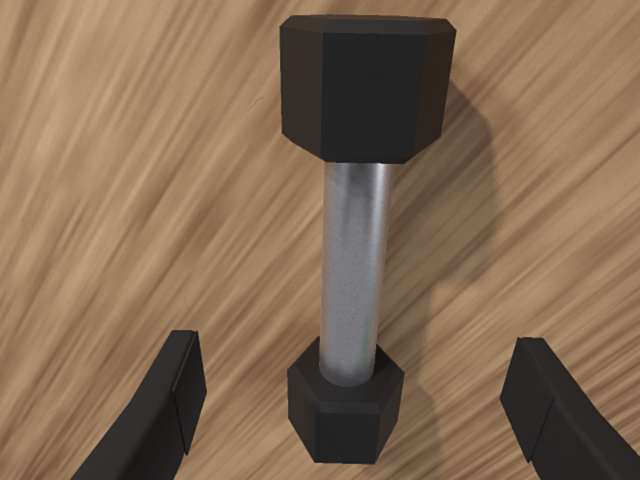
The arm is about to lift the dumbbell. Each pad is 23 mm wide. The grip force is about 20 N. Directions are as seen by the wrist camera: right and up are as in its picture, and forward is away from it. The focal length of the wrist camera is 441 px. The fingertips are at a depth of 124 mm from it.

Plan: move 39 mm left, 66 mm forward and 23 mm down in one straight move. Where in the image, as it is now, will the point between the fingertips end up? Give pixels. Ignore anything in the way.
[251, 375]

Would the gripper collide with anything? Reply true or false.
true

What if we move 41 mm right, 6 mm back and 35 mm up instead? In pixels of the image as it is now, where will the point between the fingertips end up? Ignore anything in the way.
[510, 243]

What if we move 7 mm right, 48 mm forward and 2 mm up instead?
[363, 326]

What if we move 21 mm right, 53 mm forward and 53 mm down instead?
[396, 459]

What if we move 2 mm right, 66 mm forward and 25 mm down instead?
[348, 380]

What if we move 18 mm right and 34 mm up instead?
[420, 245]

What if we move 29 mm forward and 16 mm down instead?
[348, 388]

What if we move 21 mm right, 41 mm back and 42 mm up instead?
[481, 205]
